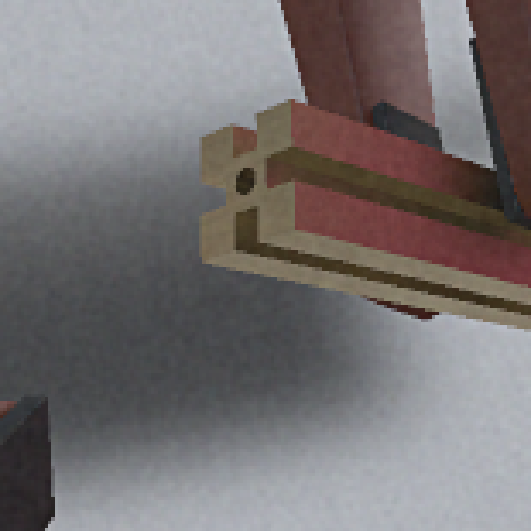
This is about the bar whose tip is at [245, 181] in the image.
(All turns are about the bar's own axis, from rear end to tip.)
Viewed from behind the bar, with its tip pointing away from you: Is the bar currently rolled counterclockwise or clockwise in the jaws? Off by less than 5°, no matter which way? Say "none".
counterclockwise
